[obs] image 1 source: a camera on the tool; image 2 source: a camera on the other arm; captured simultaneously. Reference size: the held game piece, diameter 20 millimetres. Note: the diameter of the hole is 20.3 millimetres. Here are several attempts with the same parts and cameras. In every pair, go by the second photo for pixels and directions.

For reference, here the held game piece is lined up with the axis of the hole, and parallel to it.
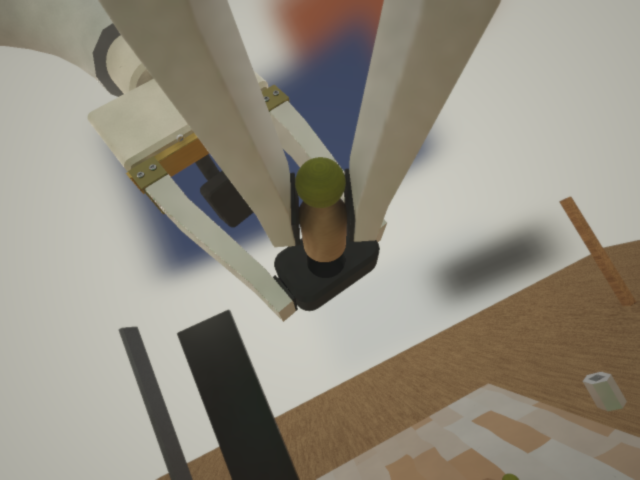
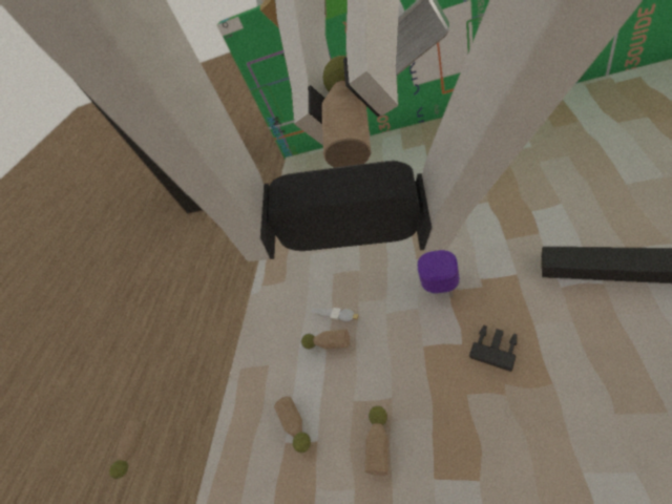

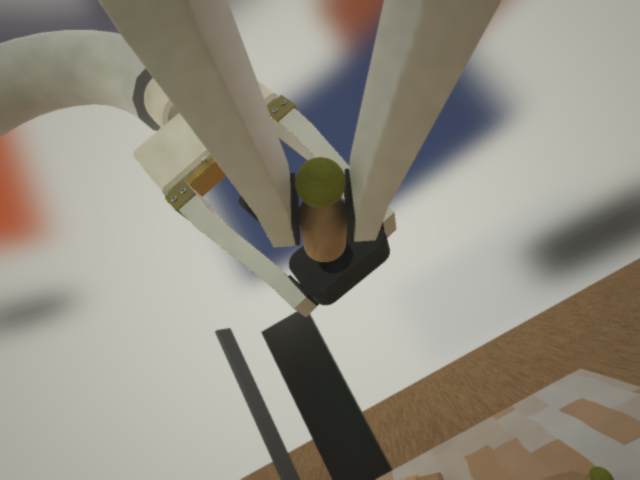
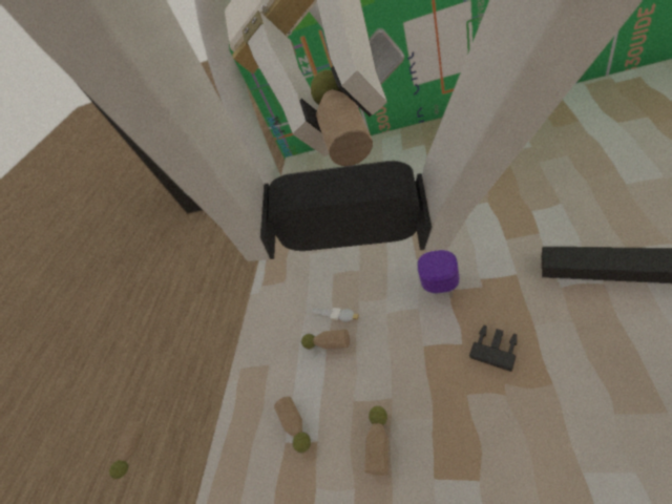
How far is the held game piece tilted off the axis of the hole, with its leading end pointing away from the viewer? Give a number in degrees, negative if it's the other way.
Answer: -8

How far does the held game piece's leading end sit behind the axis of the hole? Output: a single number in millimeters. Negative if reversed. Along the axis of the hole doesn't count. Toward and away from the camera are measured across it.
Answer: 4.8
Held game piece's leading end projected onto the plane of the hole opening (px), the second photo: [355, 199]

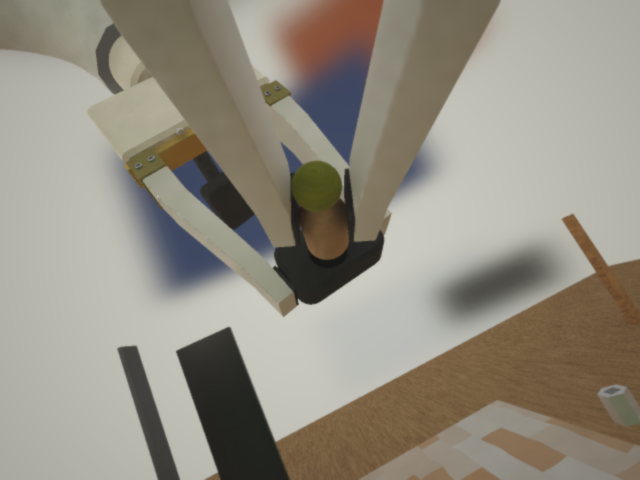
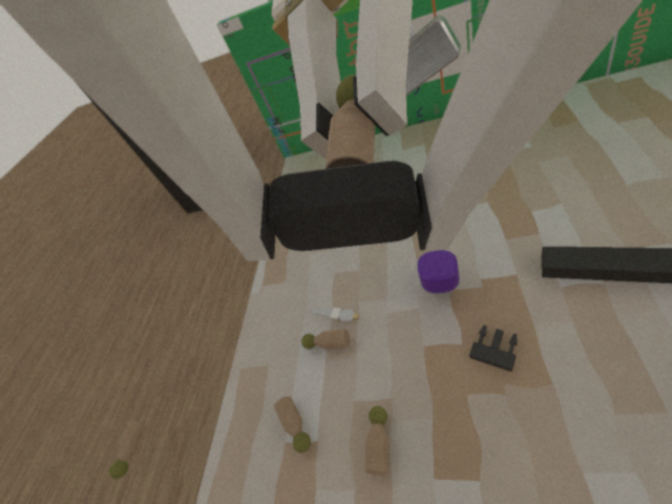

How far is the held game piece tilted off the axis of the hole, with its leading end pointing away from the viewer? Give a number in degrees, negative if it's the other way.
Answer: -4

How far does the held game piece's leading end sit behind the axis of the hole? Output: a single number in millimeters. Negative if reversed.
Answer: 0.1
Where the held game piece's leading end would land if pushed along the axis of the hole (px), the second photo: [350, 193]

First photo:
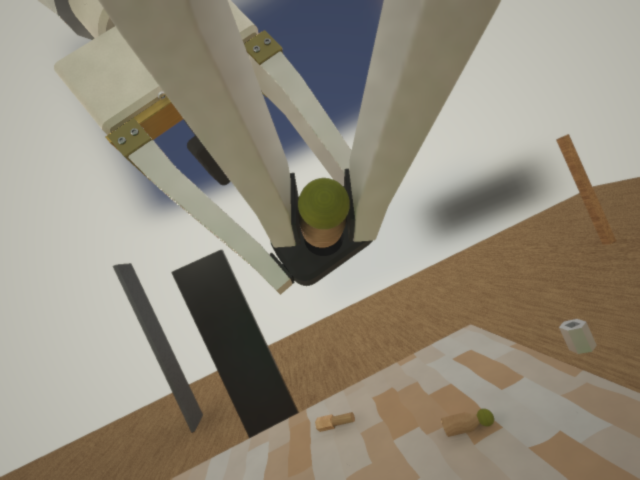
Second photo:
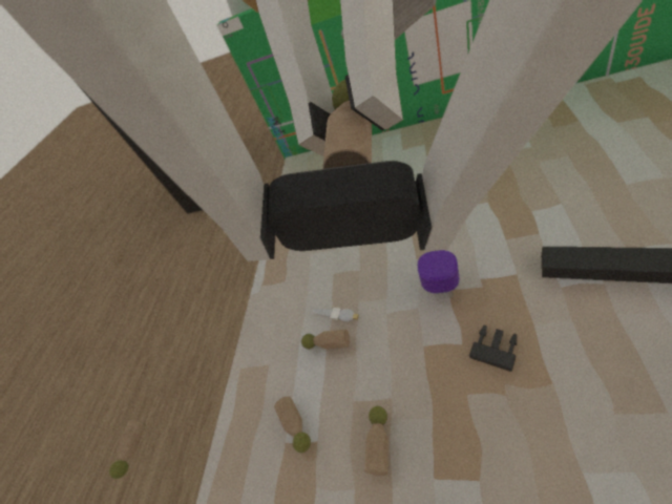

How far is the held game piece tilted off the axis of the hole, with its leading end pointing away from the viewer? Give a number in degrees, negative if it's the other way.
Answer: -9

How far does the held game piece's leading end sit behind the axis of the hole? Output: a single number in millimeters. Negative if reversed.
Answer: -1.6
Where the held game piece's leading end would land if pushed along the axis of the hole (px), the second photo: [348, 190]
